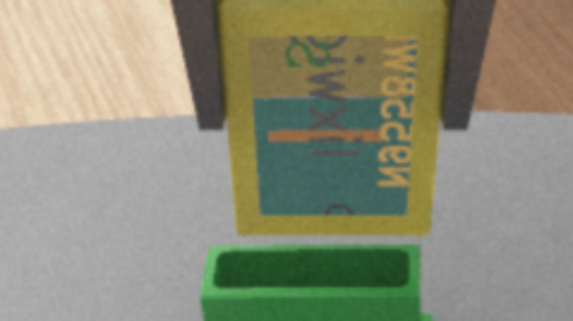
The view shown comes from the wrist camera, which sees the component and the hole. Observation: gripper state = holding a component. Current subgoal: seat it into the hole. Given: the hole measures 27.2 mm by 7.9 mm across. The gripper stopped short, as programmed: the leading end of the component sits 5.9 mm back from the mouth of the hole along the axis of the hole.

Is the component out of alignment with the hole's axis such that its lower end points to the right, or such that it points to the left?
Left

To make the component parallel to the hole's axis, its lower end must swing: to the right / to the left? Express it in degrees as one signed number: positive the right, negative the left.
2.5

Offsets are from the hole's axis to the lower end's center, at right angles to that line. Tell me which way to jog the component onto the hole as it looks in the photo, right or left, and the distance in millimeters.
Left, 3.4 millimeters

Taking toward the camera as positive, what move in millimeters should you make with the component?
2.2 mm

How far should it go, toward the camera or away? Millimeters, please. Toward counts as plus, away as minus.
+2.2 mm

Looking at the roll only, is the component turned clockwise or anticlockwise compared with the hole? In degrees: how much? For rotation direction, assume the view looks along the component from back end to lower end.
Anticlockwise, 2.5°

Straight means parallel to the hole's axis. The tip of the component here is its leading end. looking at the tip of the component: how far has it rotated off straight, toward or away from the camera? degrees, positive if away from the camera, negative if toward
+3.6°

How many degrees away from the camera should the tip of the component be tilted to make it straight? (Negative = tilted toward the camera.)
-3.6°
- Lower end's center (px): (333, 224)
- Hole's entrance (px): (311, 268)
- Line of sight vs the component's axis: 46.4°
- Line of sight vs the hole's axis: 47.9°
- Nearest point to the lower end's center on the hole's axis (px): (308, 236)
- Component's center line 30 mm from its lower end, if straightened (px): (321, 39)
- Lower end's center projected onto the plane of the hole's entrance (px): (335, 256)
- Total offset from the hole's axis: 4.1 mm
